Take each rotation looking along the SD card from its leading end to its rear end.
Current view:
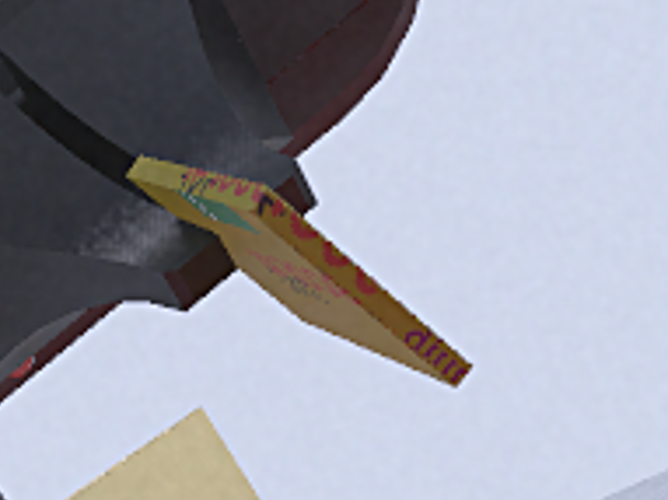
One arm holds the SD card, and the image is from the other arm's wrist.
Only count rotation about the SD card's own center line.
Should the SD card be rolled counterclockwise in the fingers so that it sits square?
no
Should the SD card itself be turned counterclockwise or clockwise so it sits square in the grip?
clockwise
